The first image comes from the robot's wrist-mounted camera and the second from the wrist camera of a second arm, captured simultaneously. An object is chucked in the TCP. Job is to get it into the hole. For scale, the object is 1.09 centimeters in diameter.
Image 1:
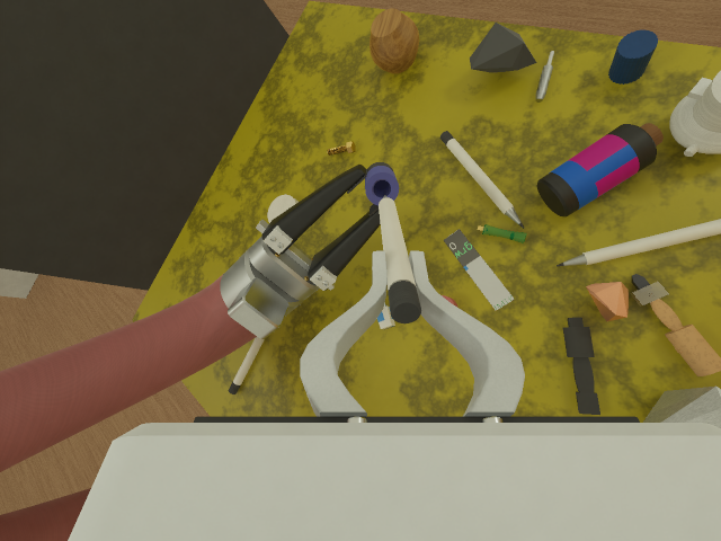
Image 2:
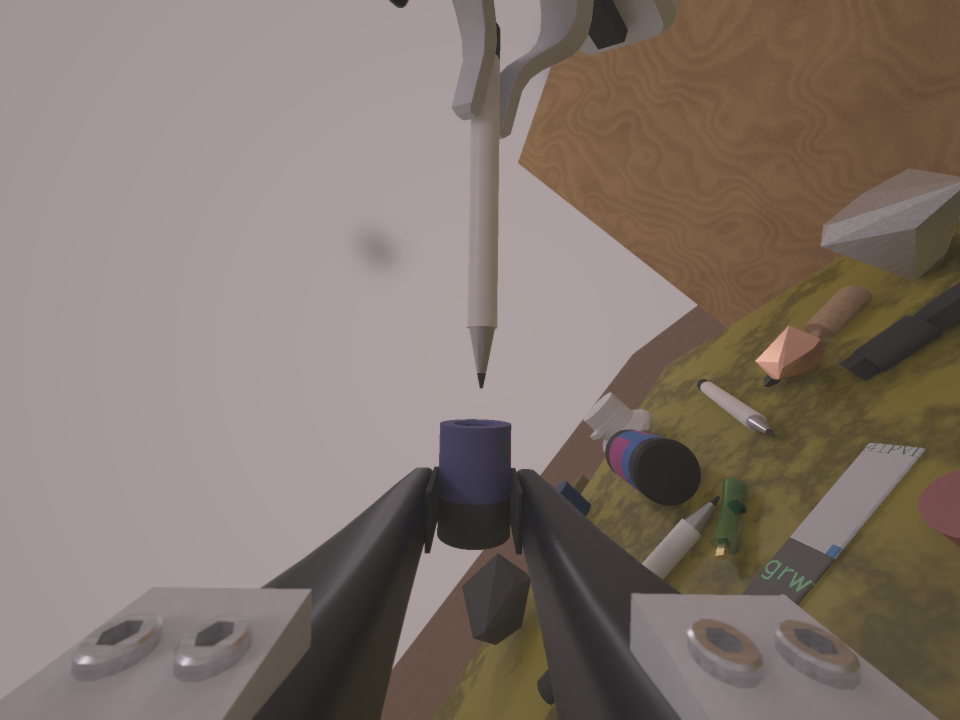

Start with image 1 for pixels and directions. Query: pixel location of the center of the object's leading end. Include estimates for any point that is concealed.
[385, 195]

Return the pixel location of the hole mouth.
[382, 189]

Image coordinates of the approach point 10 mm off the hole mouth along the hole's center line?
[383, 193]

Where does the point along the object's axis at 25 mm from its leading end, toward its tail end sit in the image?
[387, 207]

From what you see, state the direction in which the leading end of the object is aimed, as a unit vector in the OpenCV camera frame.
[0.01, -0.50, 0.87]

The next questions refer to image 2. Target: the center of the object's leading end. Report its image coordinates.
[481, 388]

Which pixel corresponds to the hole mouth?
[475, 423]

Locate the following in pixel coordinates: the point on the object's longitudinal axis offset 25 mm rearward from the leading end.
[482, 318]

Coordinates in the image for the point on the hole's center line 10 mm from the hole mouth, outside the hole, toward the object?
[476, 394]

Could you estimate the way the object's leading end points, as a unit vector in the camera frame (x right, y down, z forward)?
[-0.01, 1.00, -0.07]

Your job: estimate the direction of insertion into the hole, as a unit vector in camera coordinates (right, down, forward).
[-0.02, 1.00, -0.08]

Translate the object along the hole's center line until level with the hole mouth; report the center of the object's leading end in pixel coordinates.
[480, 423]

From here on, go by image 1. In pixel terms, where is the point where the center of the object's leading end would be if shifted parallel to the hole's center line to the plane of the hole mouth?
[383, 191]

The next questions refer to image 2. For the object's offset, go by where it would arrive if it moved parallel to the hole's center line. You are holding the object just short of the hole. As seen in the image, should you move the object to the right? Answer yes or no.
No

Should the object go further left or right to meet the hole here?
left

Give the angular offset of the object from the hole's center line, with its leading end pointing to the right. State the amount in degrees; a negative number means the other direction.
0.2

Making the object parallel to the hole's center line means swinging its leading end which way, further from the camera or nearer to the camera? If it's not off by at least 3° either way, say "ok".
ok

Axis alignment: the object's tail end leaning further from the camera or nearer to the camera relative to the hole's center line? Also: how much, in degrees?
0.7° nearer
